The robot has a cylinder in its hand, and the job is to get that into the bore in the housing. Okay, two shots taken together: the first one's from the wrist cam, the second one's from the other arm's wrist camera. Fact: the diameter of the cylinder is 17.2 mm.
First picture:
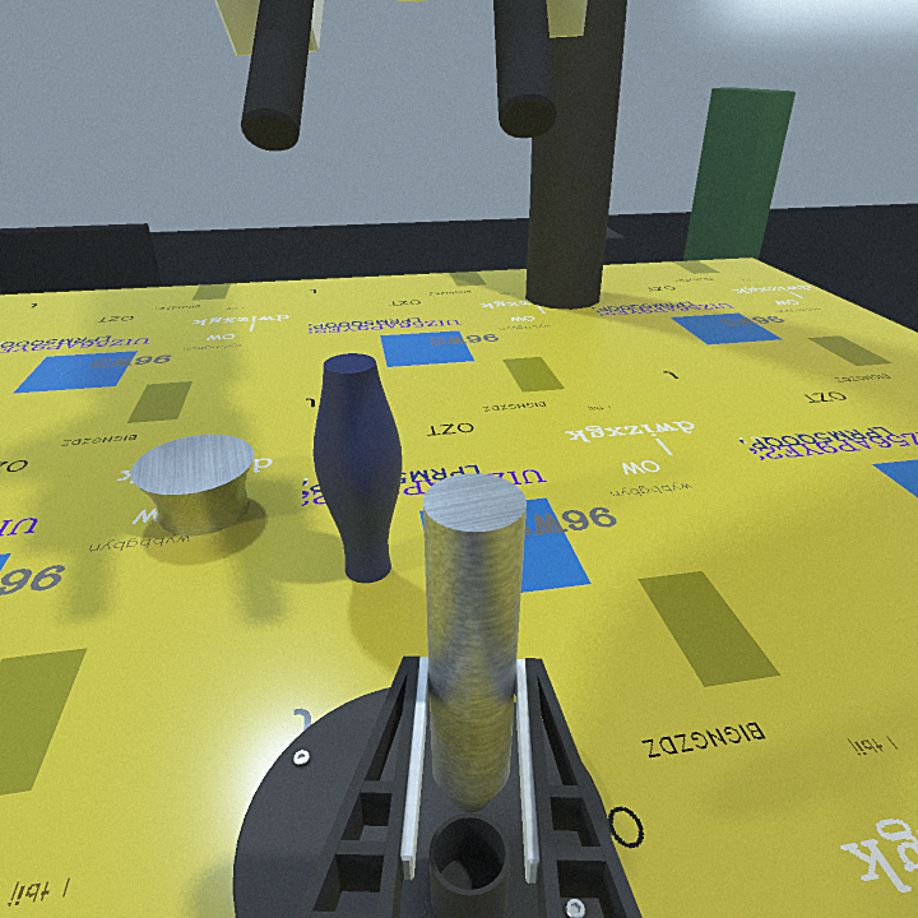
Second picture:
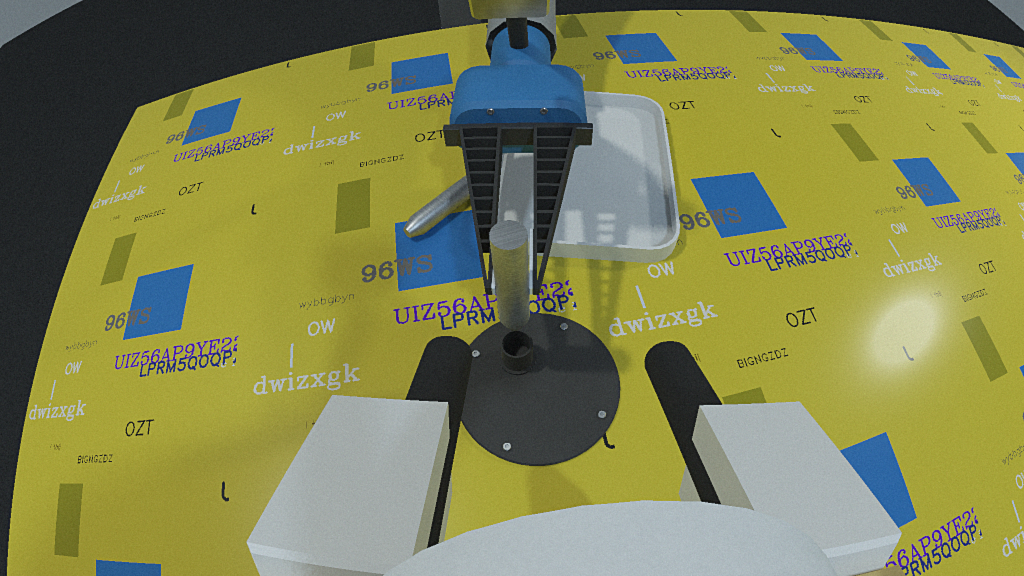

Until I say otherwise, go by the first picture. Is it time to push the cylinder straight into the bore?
Yes. It's lined up and straight, so guide it straight in.
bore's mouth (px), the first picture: [469, 852]
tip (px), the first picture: [470, 793]
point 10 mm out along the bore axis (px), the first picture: [470, 828]
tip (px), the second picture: [515, 324]
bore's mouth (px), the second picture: [516, 343]
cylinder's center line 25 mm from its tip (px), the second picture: [513, 300]
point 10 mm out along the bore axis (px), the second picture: [515, 335]
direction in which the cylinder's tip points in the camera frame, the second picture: [0.04, 0.56, 0.83]
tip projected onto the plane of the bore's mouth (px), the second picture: [516, 343]
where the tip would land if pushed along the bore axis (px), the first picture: [469, 851]
